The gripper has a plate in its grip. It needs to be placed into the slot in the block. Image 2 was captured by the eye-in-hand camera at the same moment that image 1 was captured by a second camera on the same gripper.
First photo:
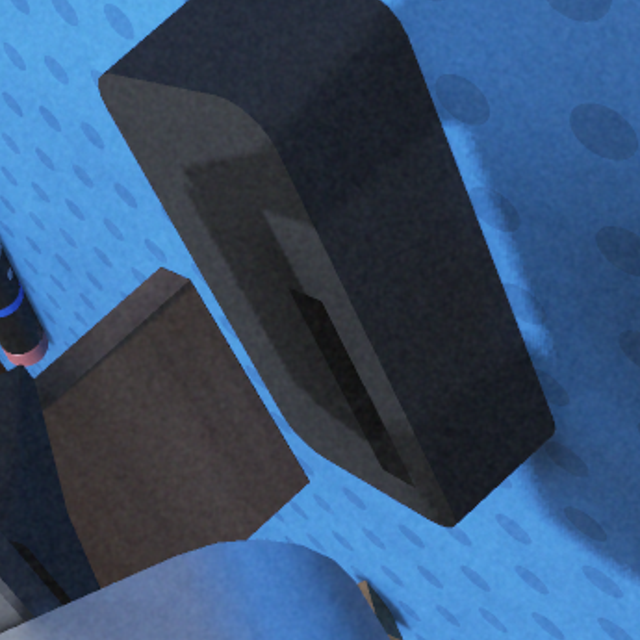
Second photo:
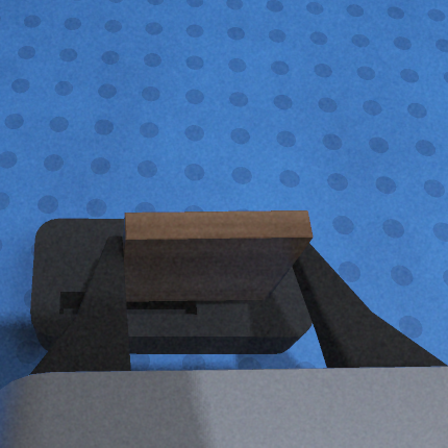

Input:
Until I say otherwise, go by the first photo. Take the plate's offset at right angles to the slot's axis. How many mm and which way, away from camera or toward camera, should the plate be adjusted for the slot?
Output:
11.5 mm away from the camera.

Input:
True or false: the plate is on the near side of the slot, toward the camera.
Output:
True
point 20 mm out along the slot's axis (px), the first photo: (244, 492)
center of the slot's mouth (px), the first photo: (354, 392)
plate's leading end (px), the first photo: (239, 378)
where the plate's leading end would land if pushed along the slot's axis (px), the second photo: (186, 305)
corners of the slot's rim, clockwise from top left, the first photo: (287, 286), (321, 301), (415, 488), (382, 469)
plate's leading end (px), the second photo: (192, 289)
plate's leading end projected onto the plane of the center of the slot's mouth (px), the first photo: (315, 310)
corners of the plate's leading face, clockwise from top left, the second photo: (119, 279), (263, 277), (267, 300), (120, 301)
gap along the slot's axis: 12.9 mm
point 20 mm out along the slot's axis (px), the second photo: (131, 277)
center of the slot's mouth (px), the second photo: (128, 302)
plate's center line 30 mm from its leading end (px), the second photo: (211, 241)

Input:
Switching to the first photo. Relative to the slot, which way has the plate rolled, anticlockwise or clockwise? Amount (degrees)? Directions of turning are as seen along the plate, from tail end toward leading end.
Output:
anticlockwise, 1.0°

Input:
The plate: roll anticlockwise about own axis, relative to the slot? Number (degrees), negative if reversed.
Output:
+1.0
